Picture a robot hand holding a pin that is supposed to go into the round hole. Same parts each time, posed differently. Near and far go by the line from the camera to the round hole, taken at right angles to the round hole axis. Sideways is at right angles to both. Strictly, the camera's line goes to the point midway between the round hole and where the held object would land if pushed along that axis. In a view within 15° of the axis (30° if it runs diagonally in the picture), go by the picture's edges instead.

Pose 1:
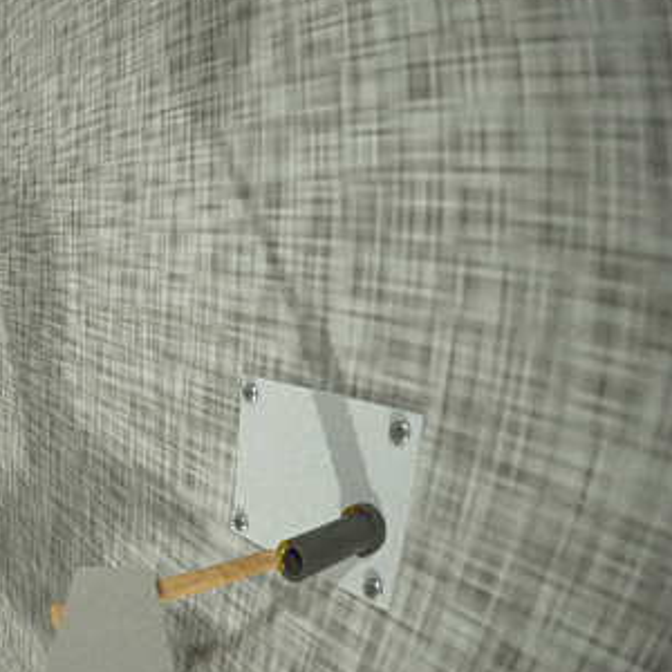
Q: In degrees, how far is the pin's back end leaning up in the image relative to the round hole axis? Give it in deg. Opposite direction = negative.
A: 3

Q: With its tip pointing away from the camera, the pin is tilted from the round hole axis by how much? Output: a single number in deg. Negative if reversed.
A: -4

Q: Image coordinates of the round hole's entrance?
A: (291, 561)

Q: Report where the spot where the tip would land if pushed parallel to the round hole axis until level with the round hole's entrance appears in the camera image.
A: (281, 555)

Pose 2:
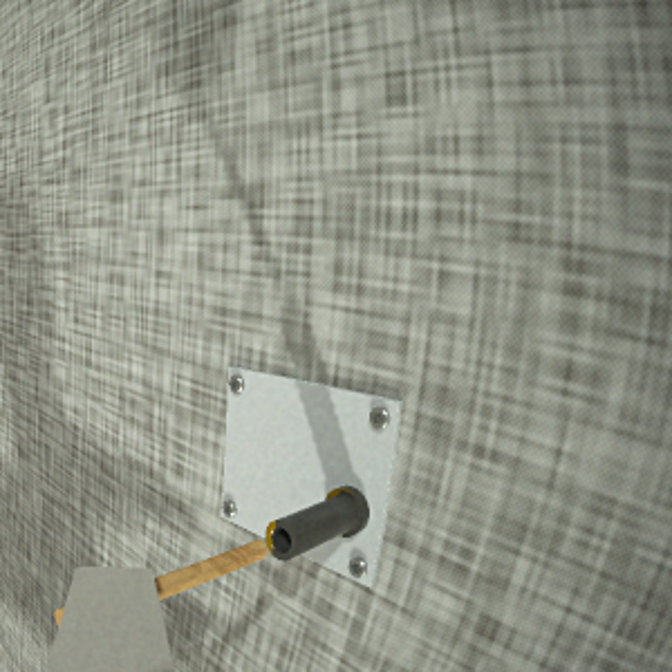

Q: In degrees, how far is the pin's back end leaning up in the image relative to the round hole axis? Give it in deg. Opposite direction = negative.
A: 0

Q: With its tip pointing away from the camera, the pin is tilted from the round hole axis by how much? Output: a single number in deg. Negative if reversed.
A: 0

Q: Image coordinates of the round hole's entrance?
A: (280, 540)

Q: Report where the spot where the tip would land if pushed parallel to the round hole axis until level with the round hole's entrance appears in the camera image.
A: (280, 540)

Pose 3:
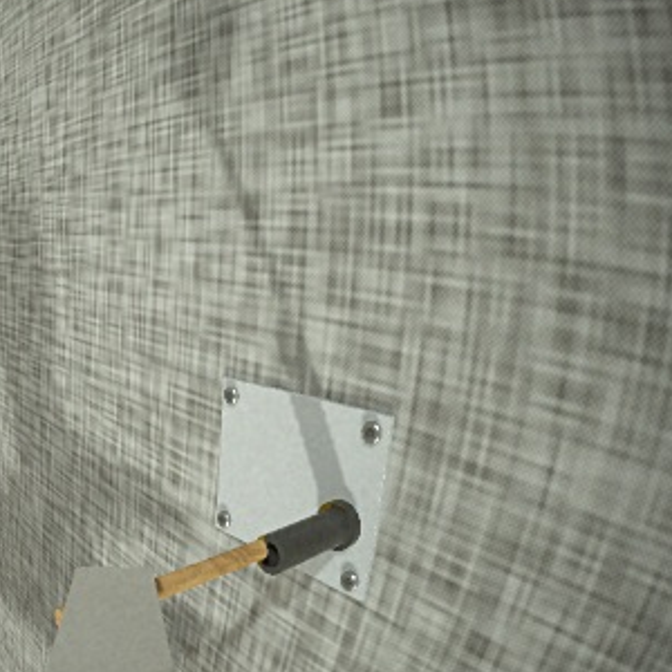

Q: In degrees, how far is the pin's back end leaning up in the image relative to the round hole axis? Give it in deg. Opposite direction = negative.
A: -1

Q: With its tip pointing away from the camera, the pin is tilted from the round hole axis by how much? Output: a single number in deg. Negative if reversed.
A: 1

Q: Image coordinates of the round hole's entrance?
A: (269, 555)

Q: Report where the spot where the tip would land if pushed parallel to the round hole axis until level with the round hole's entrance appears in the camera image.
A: (273, 543)

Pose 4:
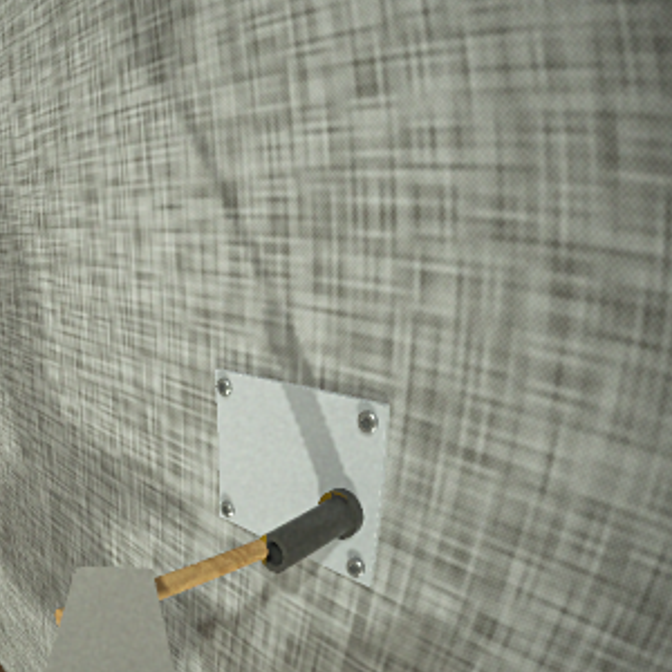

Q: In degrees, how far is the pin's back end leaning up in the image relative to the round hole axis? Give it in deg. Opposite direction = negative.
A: 5

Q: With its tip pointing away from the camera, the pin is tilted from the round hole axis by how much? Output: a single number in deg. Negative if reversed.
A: 4

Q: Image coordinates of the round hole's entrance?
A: (272, 553)

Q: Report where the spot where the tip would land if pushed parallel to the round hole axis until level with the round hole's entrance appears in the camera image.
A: (275, 540)

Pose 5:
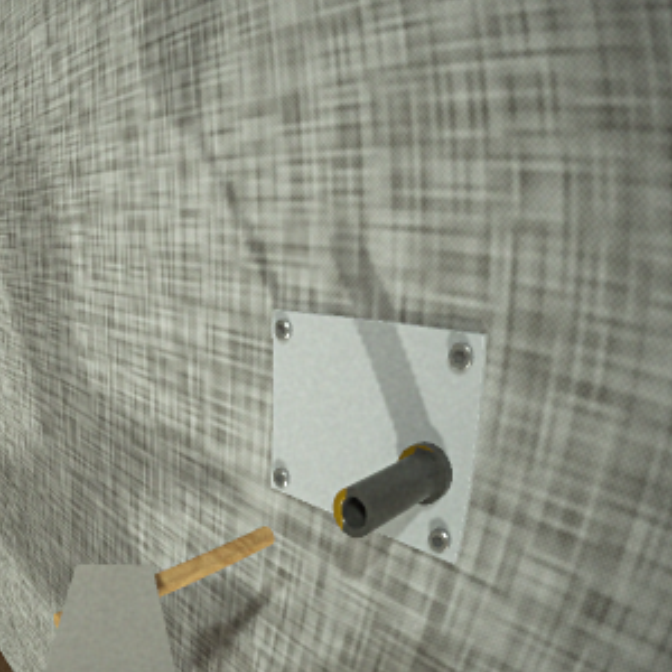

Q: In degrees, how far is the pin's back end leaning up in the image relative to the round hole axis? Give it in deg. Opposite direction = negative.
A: -1

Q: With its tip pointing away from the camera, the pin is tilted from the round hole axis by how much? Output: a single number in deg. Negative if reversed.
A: -2

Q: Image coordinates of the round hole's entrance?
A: (352, 512)

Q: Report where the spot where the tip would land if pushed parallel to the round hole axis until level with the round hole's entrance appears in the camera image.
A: (270, 534)

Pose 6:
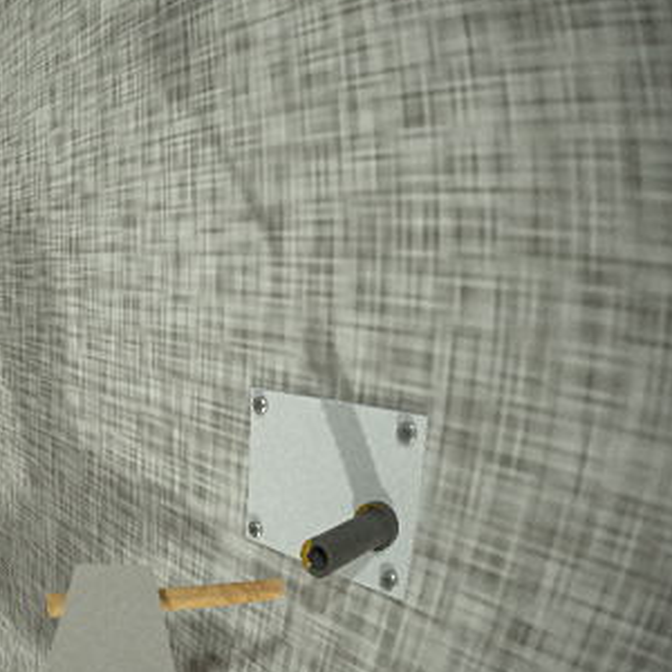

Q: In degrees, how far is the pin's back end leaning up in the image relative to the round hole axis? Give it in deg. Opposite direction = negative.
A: 16

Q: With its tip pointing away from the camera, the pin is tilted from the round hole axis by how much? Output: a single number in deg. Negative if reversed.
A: -5

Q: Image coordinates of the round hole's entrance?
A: (316, 558)

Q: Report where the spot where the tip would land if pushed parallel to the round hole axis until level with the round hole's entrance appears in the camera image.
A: (321, 565)

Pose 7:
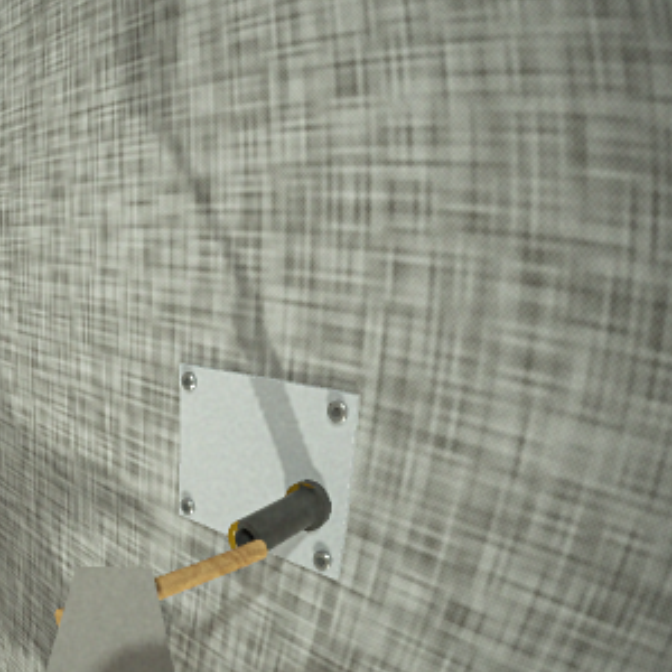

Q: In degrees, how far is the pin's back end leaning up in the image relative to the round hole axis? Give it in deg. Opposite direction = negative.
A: 5

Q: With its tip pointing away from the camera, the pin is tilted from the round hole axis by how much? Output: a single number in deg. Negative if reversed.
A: -3

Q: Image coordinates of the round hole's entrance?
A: (244, 540)

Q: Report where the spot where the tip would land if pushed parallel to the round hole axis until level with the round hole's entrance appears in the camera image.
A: (261, 548)

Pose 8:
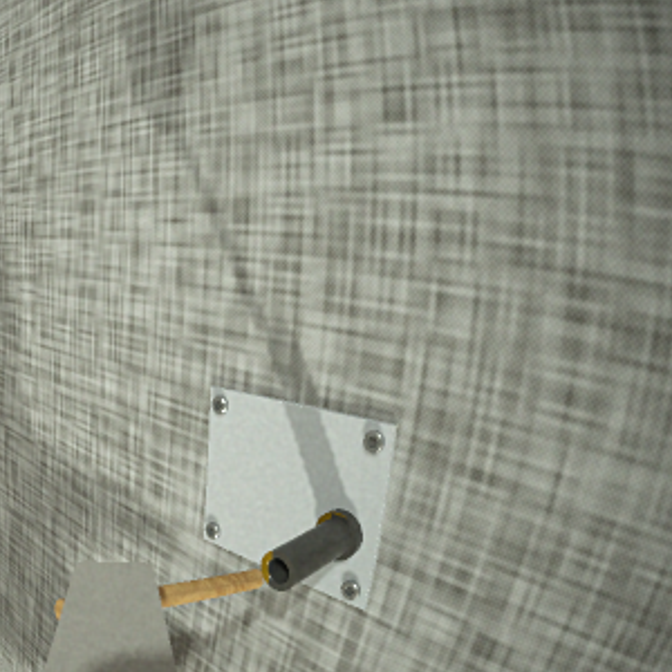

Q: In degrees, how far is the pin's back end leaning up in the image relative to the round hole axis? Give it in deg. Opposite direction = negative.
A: 12

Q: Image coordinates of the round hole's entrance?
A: (277, 571)

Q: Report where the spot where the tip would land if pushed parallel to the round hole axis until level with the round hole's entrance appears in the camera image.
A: (264, 573)
